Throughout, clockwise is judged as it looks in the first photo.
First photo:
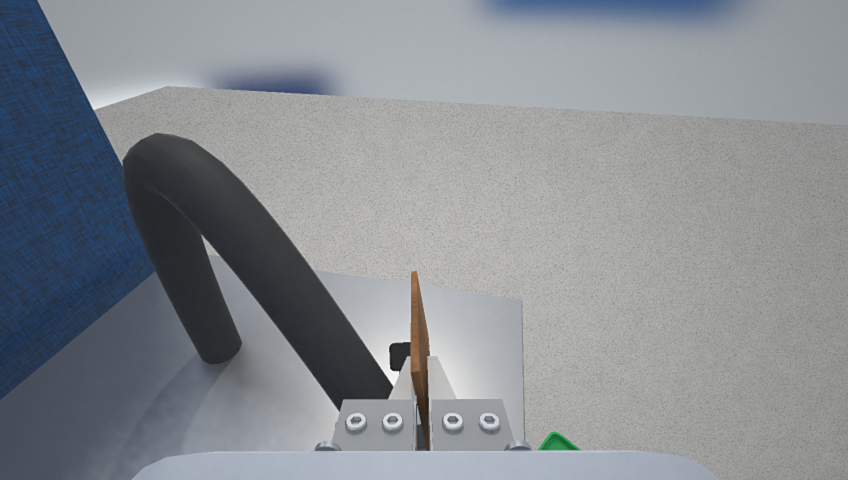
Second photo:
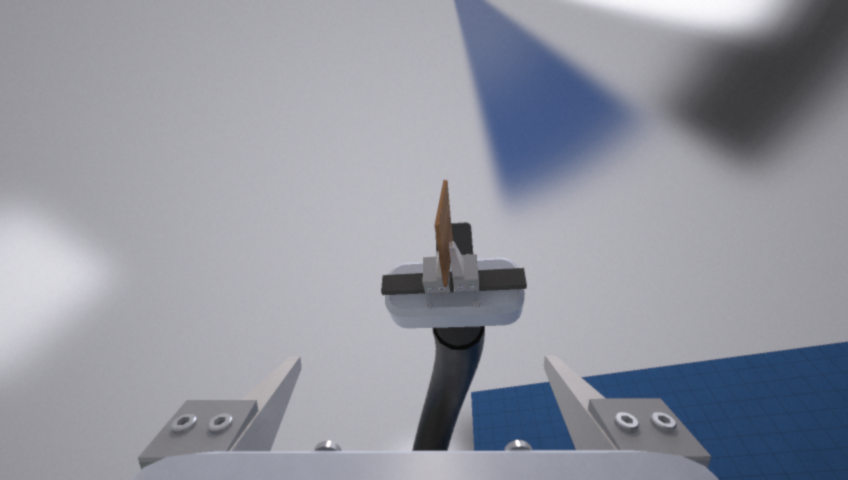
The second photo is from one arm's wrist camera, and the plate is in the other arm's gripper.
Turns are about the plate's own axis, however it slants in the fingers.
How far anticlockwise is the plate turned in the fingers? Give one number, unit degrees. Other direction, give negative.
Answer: 9
